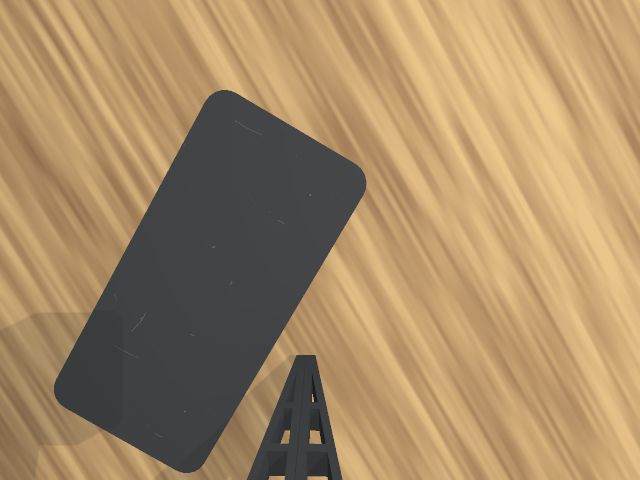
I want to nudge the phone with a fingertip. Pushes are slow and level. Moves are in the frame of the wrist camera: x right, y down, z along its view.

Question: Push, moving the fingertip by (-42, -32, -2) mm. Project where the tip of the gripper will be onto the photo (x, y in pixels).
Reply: (205, 287)

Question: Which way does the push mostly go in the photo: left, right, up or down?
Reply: left

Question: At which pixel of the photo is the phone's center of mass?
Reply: (207, 288)

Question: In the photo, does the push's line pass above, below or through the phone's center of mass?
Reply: Through it

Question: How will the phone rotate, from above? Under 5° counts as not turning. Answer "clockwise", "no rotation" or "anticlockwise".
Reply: no rotation
